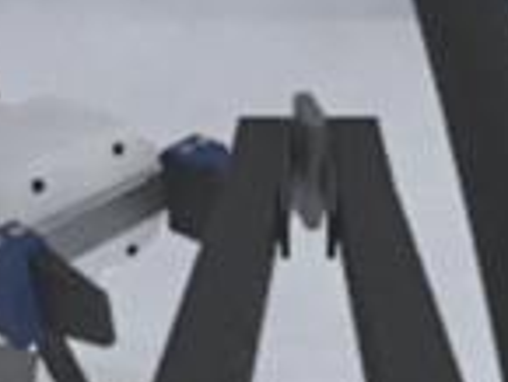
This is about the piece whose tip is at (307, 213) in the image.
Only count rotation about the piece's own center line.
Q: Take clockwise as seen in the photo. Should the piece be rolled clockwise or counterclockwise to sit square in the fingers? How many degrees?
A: Clockwise, 22.5 degrees
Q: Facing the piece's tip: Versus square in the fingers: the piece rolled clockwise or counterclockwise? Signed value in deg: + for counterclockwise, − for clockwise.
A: -22.5
